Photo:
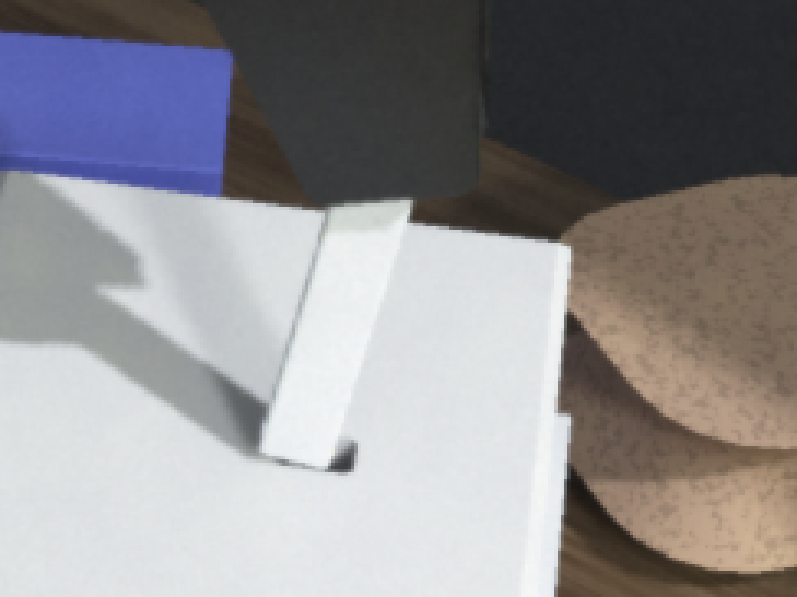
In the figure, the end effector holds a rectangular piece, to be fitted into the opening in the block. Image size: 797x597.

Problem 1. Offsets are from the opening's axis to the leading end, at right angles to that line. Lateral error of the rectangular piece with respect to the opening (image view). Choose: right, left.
Left

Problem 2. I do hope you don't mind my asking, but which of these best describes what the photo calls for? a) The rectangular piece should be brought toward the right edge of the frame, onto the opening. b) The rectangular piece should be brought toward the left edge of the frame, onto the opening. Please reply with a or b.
a

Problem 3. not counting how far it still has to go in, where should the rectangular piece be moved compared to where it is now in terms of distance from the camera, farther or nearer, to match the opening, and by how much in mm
farther, 0.9 mm

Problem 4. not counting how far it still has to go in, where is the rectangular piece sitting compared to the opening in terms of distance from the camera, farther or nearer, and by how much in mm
nearer, 0.9 mm

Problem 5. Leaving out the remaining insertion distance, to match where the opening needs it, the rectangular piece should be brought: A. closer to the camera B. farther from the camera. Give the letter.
B

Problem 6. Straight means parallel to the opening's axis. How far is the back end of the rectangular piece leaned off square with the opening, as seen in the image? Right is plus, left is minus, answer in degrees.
8.0°

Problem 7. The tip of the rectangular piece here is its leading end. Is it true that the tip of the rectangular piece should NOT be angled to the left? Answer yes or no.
yes

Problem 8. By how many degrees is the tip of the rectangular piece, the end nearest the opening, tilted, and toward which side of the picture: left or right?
8.0° to the left
